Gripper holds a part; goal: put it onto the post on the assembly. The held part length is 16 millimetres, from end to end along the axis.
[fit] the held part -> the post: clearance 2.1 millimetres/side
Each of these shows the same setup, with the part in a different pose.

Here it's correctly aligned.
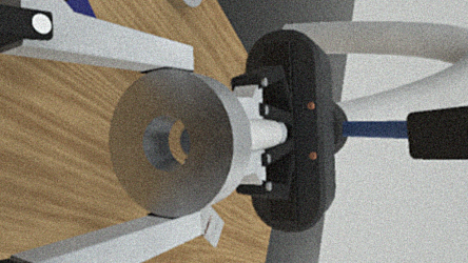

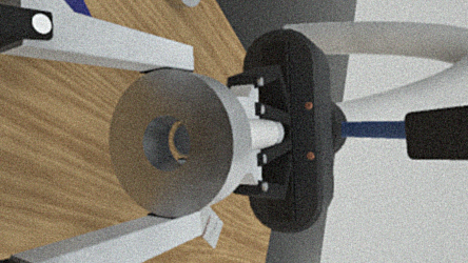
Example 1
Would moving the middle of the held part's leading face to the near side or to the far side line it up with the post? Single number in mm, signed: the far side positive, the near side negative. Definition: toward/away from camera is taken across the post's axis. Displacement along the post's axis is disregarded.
1.8
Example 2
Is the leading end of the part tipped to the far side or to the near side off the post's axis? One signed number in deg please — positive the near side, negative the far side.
-0.3
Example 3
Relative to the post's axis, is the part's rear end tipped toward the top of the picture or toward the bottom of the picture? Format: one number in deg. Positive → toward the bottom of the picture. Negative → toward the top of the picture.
0.2

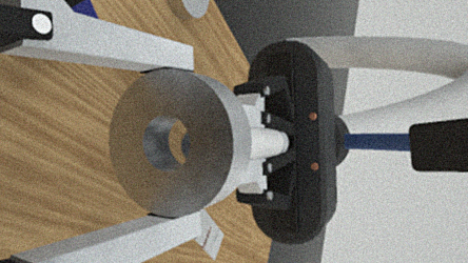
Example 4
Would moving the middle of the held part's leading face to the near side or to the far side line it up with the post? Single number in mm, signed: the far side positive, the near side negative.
-0.8
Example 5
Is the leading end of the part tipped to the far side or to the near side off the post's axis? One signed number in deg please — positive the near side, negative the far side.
-0.1
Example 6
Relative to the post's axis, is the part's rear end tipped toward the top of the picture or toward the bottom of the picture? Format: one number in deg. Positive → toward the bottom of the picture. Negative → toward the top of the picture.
2.4

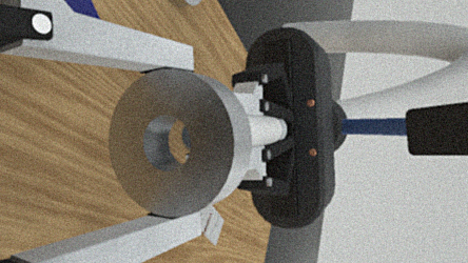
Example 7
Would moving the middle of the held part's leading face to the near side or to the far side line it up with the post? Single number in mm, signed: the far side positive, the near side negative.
0.1
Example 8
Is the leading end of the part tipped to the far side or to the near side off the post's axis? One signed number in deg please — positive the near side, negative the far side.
-0.4
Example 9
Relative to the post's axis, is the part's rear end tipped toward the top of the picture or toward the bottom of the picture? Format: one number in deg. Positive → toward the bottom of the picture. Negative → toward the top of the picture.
0.0

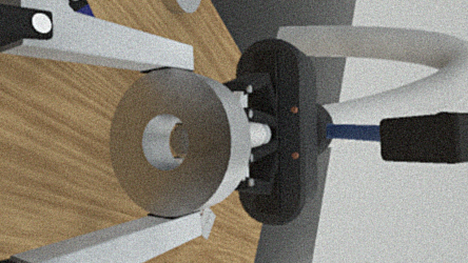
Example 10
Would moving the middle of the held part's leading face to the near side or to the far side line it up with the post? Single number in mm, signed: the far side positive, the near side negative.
16.2
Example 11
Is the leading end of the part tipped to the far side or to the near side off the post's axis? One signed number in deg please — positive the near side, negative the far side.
1.5
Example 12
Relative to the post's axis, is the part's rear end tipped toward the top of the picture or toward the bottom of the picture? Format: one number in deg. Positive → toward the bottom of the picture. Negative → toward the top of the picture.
-3.0

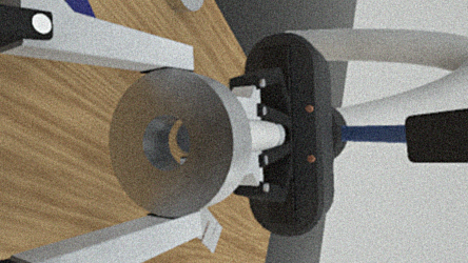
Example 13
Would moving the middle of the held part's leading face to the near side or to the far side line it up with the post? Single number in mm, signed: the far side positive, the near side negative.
1.0
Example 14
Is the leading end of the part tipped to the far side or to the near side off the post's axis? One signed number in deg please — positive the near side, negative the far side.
0.0
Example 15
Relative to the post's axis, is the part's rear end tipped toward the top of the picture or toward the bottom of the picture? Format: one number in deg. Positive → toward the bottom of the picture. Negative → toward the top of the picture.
0.1

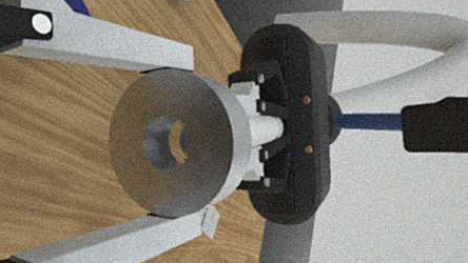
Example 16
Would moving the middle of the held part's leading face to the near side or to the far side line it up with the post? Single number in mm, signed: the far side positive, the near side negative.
0.3
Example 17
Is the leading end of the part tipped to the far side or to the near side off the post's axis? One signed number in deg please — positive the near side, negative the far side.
1.0
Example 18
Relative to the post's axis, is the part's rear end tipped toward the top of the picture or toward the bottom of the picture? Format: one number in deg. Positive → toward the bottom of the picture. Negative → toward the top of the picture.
-2.1

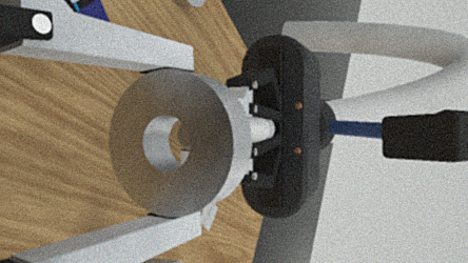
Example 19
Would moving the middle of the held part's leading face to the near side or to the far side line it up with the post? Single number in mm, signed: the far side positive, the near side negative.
15.9
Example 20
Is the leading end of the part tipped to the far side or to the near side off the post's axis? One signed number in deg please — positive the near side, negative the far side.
-0.3
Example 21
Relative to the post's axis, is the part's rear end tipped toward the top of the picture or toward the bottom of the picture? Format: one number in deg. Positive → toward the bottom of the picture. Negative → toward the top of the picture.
-0.4
